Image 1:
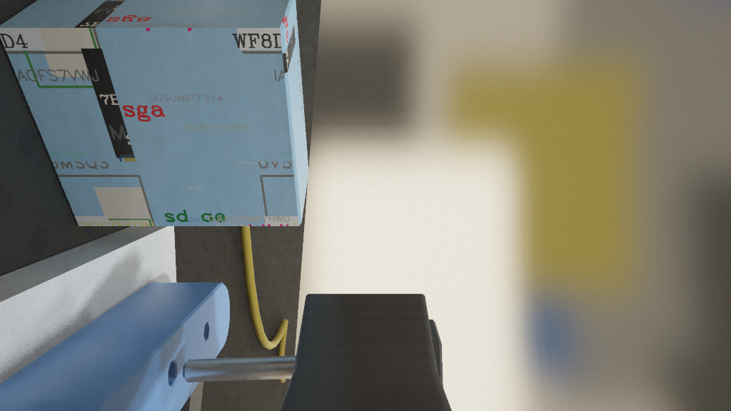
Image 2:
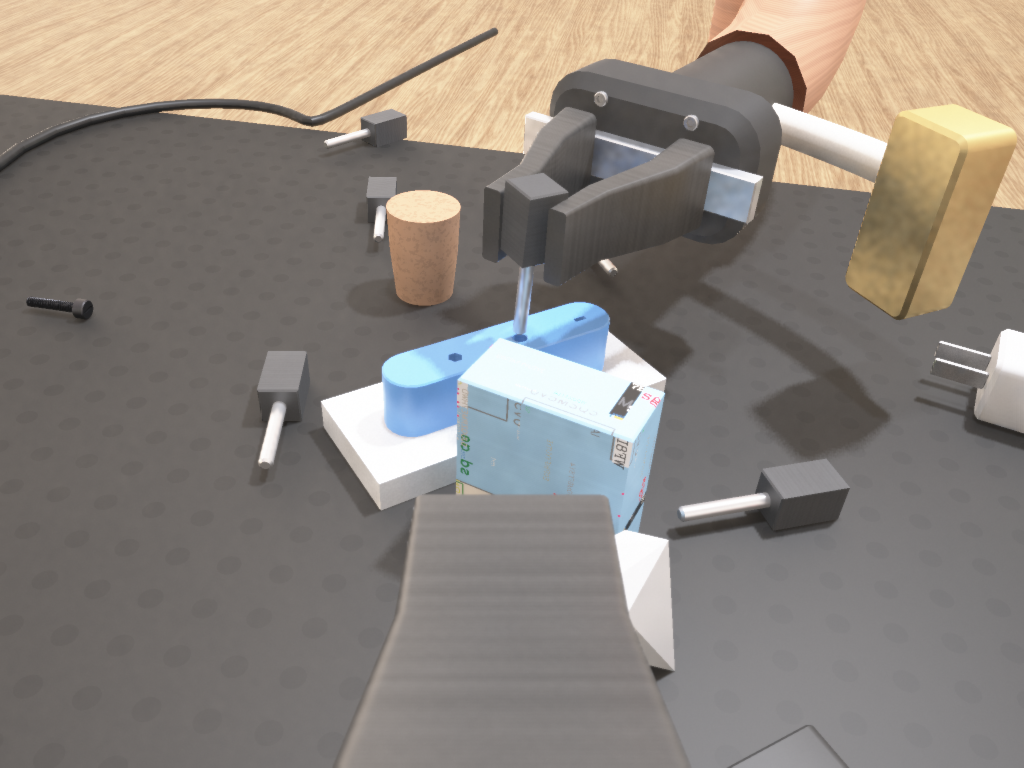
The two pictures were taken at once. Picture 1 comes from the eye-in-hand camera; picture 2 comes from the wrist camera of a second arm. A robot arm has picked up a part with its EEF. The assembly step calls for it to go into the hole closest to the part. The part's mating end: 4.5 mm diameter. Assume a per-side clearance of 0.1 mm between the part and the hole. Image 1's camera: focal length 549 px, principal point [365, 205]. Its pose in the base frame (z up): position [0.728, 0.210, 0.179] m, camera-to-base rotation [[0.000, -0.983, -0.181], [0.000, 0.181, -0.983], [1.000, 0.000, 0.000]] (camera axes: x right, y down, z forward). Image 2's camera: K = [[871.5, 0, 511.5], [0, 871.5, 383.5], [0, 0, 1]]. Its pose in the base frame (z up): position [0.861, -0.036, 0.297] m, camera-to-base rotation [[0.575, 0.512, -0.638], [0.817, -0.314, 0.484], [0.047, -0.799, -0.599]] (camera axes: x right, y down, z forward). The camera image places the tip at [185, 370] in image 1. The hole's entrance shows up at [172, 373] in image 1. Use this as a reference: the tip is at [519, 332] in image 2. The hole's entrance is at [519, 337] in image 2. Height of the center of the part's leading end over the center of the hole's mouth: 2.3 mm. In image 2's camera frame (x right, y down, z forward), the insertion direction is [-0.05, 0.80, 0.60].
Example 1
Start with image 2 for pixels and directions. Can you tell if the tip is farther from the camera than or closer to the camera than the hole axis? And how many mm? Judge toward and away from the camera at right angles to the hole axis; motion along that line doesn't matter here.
0 mm

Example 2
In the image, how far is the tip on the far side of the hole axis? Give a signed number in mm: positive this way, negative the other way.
0

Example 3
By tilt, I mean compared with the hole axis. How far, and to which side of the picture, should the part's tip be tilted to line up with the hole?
3° to the right

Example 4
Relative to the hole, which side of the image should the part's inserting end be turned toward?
Right

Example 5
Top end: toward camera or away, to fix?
away

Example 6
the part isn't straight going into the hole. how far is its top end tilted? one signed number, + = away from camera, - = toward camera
-2°
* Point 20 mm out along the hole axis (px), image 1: [271, 373]
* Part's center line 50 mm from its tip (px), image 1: [431, 361]
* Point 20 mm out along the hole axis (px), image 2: [523, 283]
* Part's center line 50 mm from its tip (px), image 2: [536, 189]
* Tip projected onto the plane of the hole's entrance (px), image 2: [518, 338]
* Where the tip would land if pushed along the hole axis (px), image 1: [173, 370]

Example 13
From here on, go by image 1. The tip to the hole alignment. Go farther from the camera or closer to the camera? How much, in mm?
0 mm

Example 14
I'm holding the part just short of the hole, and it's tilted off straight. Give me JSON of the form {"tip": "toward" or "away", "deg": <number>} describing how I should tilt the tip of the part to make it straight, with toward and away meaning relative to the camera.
{"tip": "toward", "deg": 2}

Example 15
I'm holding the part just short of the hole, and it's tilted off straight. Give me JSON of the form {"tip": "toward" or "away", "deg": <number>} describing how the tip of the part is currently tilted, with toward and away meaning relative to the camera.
{"tip": "away", "deg": 2}
